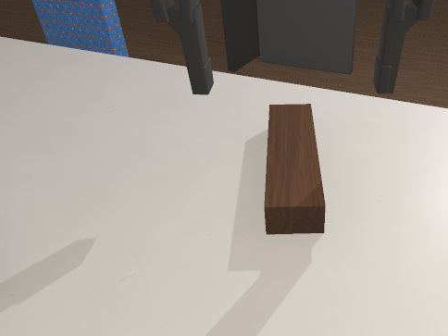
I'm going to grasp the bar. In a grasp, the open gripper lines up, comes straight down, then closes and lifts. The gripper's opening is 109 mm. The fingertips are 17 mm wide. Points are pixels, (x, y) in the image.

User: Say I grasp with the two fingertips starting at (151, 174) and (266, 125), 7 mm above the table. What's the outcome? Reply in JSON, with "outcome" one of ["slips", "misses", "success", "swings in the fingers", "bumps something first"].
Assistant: {"outcome": "bumps something first"}
